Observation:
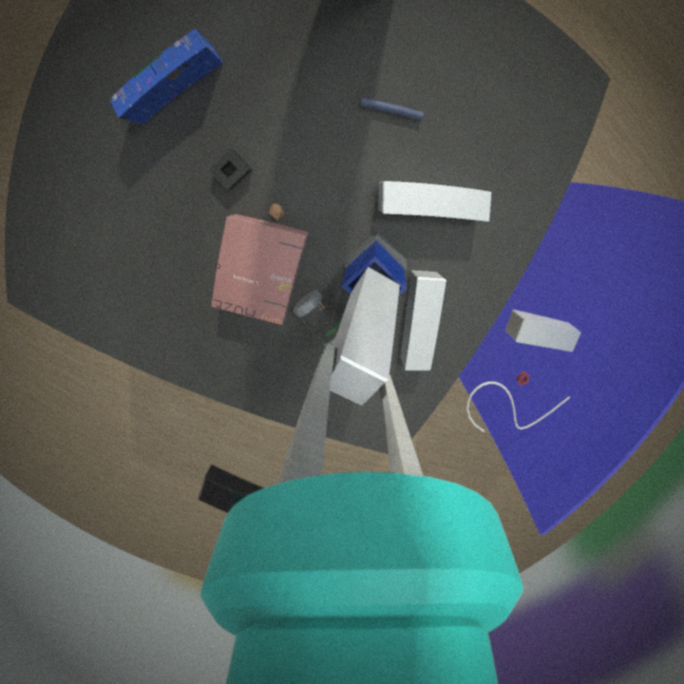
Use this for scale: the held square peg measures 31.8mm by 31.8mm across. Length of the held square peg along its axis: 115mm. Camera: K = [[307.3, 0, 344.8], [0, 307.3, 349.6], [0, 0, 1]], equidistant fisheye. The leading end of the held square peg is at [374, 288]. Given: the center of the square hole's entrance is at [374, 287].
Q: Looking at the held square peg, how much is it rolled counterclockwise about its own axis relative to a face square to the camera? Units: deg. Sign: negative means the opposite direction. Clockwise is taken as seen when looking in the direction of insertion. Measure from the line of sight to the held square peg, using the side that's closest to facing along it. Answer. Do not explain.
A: -19
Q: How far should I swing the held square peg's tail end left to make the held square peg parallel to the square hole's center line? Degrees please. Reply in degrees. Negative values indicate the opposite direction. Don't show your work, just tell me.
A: -5
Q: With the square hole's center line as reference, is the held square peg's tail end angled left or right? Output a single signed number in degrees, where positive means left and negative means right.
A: 5
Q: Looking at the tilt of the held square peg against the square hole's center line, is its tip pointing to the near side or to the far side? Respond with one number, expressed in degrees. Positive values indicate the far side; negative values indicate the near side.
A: -4
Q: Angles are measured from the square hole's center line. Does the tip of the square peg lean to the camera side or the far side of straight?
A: It leans to the camera side, by 4°.
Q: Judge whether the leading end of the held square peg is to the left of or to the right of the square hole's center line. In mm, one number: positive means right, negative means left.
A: 0.8
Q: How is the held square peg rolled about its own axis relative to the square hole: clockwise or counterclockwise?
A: Counterclockwise
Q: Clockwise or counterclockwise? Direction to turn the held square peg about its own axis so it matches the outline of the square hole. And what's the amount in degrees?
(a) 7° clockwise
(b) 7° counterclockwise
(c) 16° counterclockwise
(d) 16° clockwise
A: d
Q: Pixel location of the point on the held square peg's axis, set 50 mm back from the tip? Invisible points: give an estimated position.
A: [367, 321]
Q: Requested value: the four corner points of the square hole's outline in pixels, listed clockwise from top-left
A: [347, 286], [374, 262], [400, 288], [373, 310]
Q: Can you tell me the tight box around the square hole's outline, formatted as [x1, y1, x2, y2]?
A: [347, 262, 400, 310]
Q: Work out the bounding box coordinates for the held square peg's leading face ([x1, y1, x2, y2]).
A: [353, 268, 397, 307]
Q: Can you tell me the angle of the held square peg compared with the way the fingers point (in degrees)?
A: 20°
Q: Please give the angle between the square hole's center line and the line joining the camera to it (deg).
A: 26°
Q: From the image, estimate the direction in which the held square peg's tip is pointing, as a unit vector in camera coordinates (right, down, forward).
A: [0.19, -0.66, 0.73]
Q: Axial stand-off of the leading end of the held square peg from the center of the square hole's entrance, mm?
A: 3.6 mm
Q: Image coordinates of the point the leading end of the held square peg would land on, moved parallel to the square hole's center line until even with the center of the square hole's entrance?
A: [375, 286]
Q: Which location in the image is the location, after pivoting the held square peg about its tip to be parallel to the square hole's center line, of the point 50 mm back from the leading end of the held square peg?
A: [373, 317]
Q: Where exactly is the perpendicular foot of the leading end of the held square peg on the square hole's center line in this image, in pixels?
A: [374, 289]
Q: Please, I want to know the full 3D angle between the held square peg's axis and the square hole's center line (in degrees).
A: 6°
